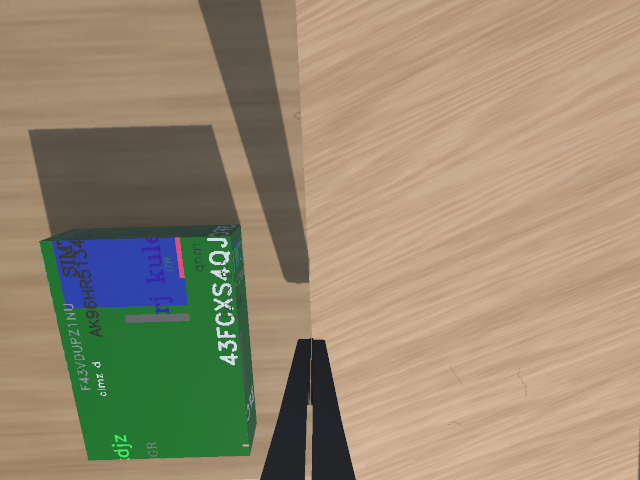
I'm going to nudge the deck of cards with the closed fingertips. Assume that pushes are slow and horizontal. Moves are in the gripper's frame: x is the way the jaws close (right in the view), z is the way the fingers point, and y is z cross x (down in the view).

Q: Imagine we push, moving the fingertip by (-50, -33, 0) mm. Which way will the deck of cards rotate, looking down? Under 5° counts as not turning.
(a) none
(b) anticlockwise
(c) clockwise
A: b
